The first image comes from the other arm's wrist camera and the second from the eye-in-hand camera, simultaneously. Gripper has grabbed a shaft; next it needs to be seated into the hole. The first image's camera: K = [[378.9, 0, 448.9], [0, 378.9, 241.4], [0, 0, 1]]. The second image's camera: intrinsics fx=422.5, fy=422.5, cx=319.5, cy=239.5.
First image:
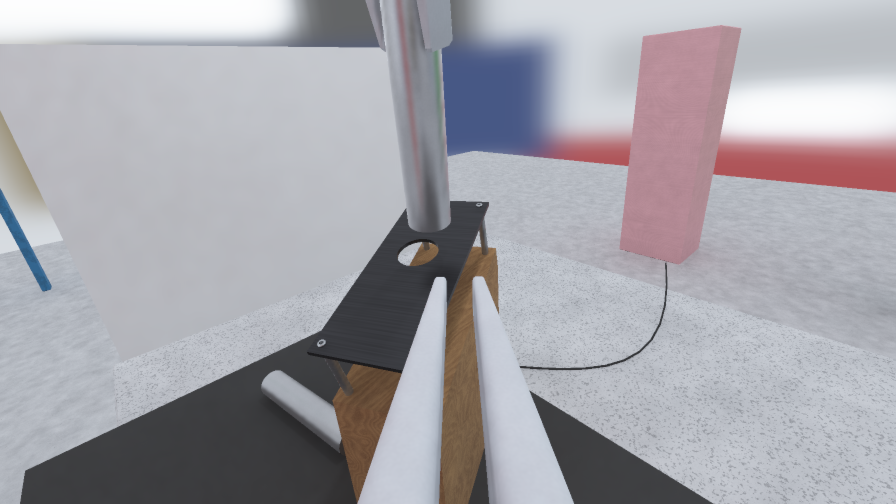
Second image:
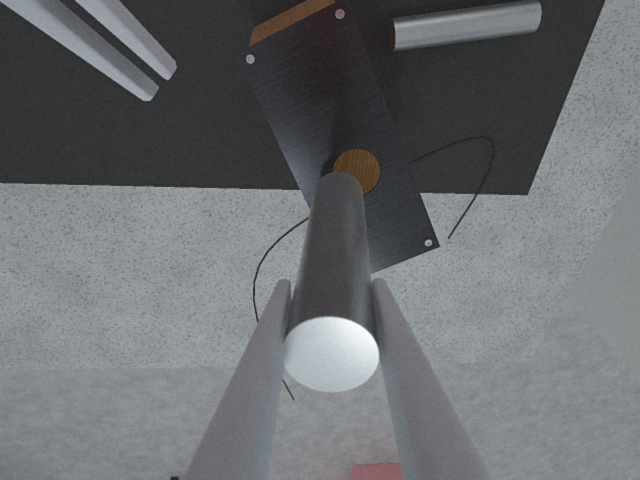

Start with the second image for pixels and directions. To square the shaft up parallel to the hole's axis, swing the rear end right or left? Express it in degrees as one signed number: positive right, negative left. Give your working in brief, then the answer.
Tip at (338, 194)
50 mm back along its center line: (336, 240)
If it were straight, that would be at (341, 227)
The difference has a component of 5.6 px left
At about 2.61 px/mm, that's 5.6 / 2.61 = 2.1 mm
Its rear end leans asin(2.1 / 50) = 2° that way, so its tip points right
Final answer: 2
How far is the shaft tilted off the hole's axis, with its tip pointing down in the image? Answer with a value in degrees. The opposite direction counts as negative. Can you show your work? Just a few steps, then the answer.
Tip at (338, 194)
50 mm back along its center line: (336, 240)
If it were straight, that would be at (341, 227)
The difference has a component of 13.4 px down in the image
At about 2.46 px/mm, that's 13.4 / 2.46 = 5.4 mm
Its rear end leans asin(5.4 / 50) = 6° that way, so its tip points up in the image
Final answer: -6
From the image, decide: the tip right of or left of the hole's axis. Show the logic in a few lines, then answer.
Tip at (338, 194), hole at (356, 173)
Gap along the axis ≈ 22.5 mm
Pushed straight in, it lands at (337, 184)
Its miss has a component of 18.8 px left
Scale that way ≈ 1.85 px/mm
Offset = 18.8 / 1.85 = 10.2 mm
Final answer: Left
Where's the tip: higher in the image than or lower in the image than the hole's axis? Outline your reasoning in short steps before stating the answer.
Tip at (338, 194), hole at (356, 173)
Gap along the axis ≈ 22.5 mm
Pushed straight in, it lands at (337, 184)
Its miss has a component of 11.4 px down in the image
Scale that way ≈ 1.83 px/mm
Offset = 11.4 / 1.83 = 6.2 mm
Final answer: Lower
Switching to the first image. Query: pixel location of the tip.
(429, 221)
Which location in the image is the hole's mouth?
(417, 251)
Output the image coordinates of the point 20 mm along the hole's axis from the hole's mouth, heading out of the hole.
(410, 225)
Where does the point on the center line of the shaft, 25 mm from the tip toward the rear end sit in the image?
(425, 180)
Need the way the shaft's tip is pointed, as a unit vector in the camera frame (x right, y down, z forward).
[0.05, 0.83, 0.56]
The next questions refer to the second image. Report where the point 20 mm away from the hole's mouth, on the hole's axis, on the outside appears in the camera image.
(358, 181)
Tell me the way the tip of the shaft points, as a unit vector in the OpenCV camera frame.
[0.06, -0.44, 0.89]
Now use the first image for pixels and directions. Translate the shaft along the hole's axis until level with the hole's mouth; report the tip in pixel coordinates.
(436, 251)
